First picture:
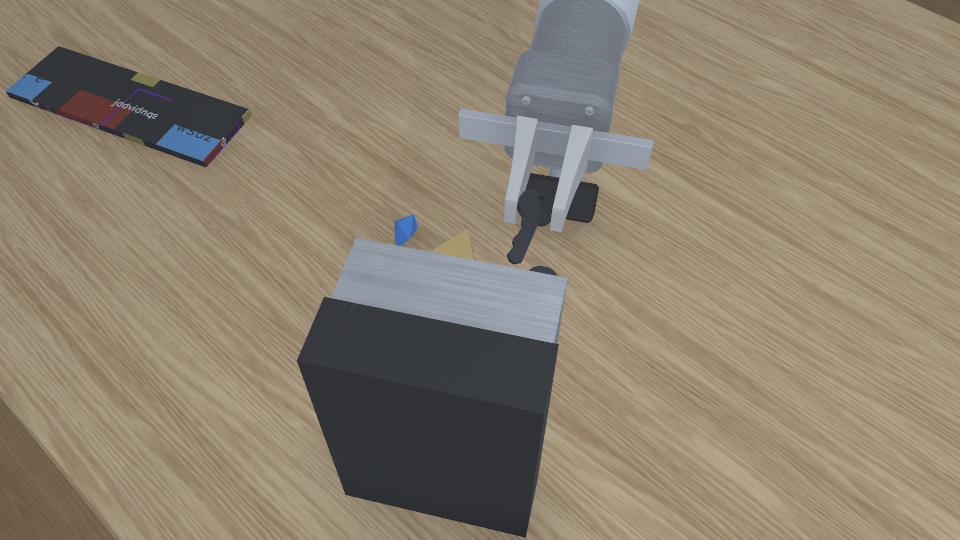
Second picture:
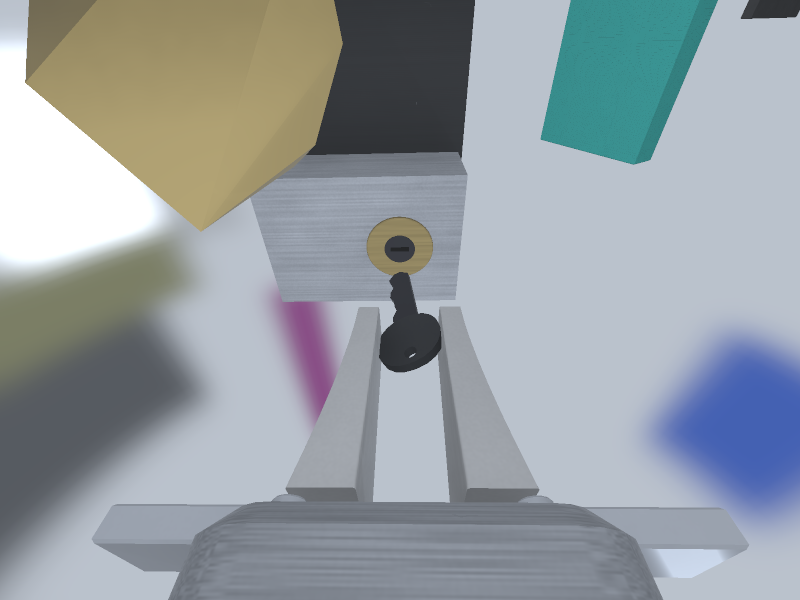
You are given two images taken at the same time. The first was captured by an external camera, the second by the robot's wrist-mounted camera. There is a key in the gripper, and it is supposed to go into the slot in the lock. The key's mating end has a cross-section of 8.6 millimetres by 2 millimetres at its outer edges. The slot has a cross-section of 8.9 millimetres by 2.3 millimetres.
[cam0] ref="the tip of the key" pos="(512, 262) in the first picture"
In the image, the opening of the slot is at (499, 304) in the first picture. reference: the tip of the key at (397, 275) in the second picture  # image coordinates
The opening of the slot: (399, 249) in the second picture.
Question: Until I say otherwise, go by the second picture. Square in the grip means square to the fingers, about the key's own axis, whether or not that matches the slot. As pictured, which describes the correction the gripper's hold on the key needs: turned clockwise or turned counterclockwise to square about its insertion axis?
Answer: It needs to be turned clockwise.

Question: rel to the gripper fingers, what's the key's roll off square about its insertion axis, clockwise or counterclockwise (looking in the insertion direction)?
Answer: counterclockwise

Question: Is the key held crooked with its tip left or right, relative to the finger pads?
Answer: left

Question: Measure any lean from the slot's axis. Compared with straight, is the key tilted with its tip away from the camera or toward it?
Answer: It's tilted with its tip away from the camera.

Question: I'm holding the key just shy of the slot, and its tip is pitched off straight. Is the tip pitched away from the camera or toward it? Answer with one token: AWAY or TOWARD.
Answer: AWAY

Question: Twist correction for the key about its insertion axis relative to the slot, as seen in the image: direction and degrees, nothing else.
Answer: clockwise 23°

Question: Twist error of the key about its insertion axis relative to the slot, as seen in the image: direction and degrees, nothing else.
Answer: counterclockwise 23°

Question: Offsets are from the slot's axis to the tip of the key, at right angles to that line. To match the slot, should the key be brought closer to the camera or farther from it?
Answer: Farther

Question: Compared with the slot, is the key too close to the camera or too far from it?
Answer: Too close

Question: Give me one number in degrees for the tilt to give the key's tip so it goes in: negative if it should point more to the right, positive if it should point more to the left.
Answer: -6°

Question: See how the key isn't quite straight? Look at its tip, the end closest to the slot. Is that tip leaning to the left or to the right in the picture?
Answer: Left
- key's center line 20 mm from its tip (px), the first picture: (524, 233)
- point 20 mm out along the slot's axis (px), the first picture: (508, 270)
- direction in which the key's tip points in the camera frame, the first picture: [-0.34, 0.72, -0.61]
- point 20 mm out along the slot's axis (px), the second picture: (399, 272)
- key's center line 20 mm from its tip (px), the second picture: (403, 304)
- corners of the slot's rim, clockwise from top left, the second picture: (390, 247), (409, 247), (409, 251), (390, 251)
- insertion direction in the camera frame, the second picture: [0.01, -0.62, 0.78]
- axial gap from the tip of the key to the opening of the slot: 29.0 mm
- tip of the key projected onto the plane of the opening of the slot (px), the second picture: (399, 239)
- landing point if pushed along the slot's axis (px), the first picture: (499, 310)
